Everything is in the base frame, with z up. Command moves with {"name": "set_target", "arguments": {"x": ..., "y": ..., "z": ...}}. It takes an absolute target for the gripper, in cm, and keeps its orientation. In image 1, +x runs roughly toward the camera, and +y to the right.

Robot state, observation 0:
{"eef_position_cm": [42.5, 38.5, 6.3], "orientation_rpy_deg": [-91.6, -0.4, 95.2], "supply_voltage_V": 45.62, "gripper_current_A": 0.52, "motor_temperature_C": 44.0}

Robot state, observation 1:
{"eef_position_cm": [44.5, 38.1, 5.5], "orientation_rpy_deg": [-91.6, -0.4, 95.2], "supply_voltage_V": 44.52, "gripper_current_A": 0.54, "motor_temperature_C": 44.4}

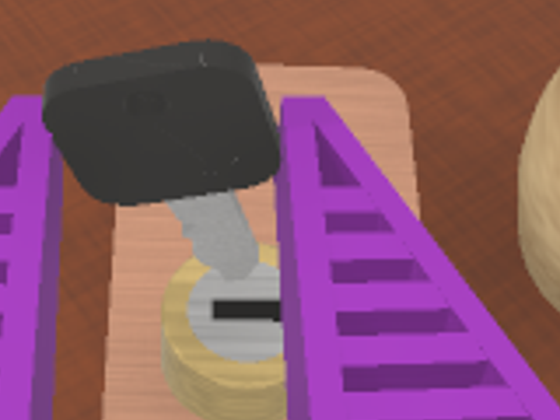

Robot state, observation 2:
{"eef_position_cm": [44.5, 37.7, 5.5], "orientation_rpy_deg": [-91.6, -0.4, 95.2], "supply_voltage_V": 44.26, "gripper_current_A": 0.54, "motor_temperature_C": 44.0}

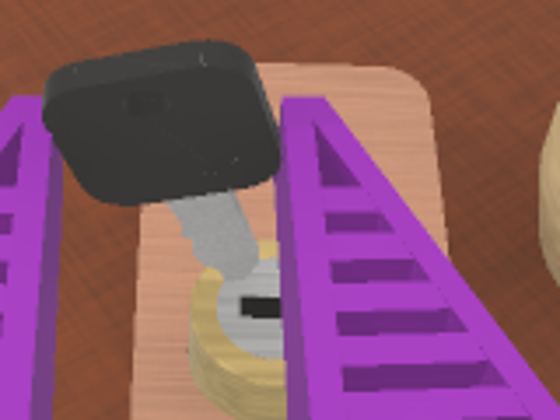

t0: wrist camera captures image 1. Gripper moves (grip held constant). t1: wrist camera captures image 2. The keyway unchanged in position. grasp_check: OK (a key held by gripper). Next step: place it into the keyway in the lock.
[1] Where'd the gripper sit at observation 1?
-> [44.5, 38.1, 5.5]
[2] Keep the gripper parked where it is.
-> {"name": "set_target", "arguments": {"x": 44.5, "y": 37.7, "z": 5.5}}
